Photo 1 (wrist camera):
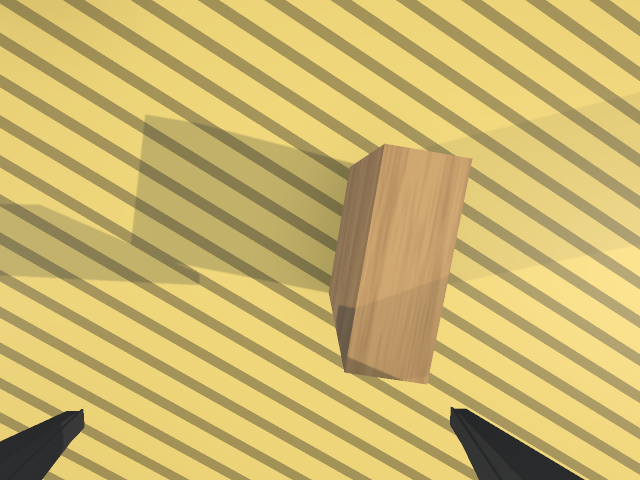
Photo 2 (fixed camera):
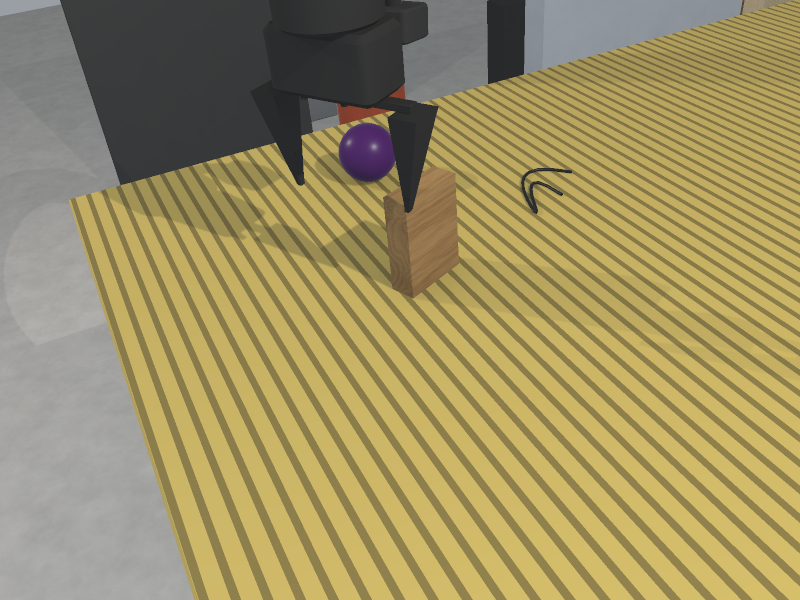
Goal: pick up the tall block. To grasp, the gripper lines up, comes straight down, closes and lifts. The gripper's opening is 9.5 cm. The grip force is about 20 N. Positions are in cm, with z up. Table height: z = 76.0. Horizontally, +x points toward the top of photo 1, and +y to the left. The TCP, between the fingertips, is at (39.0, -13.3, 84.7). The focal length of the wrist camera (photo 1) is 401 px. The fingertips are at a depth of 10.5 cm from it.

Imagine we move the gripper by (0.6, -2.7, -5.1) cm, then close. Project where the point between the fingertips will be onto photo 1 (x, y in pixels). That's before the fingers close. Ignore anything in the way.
(351, 329)

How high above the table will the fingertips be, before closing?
3.6 cm

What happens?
It's held firmly, and lifts cleanly.

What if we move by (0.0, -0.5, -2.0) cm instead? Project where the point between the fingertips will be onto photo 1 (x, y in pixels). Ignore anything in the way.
(292, 381)

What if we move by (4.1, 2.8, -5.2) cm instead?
(208, 237)

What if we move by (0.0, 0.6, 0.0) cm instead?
(245, 417)
